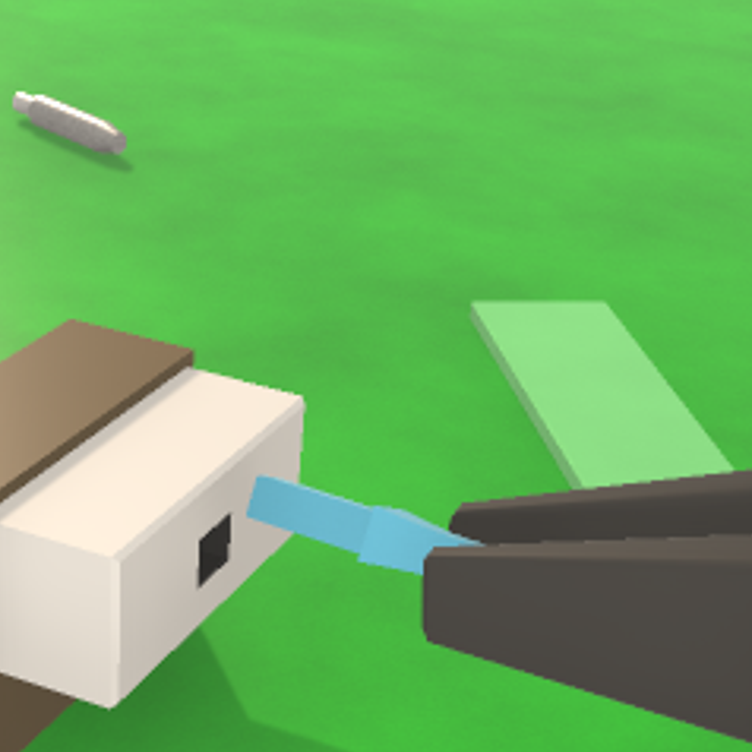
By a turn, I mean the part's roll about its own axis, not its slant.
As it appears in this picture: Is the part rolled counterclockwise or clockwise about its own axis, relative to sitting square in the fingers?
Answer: Clockwise

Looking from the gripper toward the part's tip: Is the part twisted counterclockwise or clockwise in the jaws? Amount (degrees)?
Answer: Clockwise, 21.3 degrees

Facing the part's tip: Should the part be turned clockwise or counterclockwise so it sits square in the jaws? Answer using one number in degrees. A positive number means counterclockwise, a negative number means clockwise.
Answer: -21.3

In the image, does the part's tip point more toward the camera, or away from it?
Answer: Away
